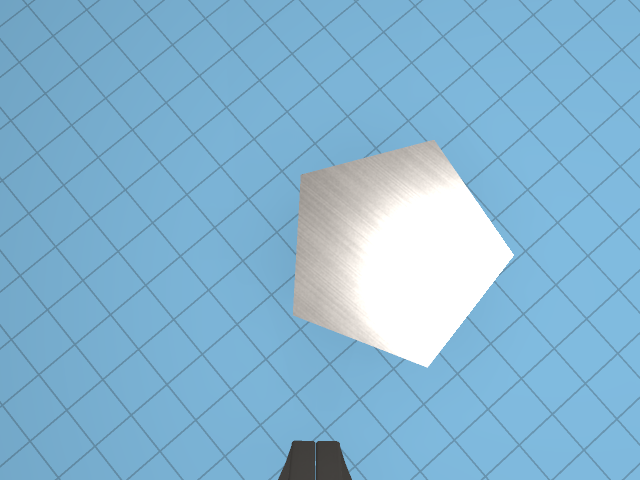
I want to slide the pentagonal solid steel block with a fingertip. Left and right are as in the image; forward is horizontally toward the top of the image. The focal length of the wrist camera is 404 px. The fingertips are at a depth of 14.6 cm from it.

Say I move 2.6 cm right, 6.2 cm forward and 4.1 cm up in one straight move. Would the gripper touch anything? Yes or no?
No

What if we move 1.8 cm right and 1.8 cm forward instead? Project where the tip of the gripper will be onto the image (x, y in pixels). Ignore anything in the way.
(364, 398)

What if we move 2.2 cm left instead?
(254, 449)
